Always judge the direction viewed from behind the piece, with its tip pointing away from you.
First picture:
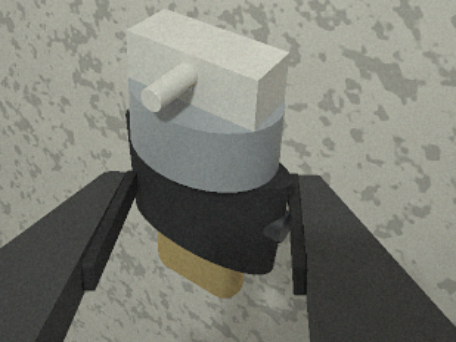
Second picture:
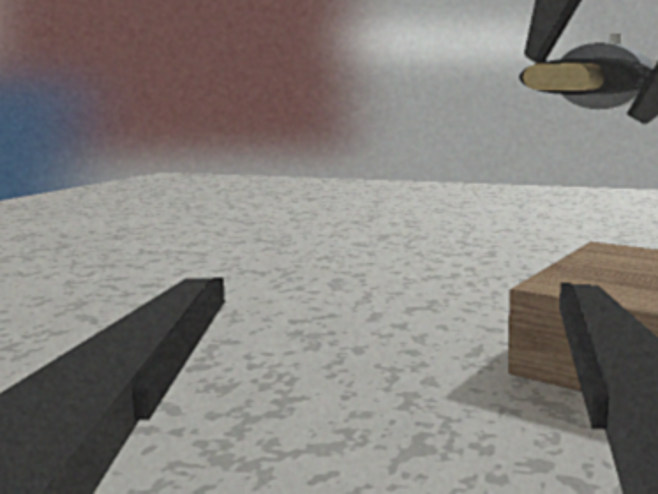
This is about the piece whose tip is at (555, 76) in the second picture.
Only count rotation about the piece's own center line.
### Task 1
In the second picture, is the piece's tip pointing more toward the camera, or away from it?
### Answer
Toward

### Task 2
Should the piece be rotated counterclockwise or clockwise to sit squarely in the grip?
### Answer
Counterclockwise

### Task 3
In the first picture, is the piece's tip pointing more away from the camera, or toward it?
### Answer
Away
